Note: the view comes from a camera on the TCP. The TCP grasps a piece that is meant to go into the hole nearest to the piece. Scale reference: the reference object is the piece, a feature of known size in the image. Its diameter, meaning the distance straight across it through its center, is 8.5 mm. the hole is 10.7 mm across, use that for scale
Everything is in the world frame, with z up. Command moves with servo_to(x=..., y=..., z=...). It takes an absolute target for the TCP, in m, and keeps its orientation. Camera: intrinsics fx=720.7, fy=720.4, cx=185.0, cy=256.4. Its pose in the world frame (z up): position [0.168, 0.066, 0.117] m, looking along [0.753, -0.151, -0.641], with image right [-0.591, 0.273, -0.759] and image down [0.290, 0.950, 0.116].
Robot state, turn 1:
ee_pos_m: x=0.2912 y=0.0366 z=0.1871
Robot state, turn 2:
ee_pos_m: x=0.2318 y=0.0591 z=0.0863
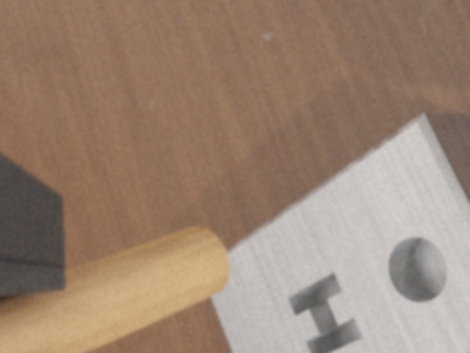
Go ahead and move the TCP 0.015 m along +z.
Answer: servo_to(x=0.2318, y=0.0591, z=0.1013)
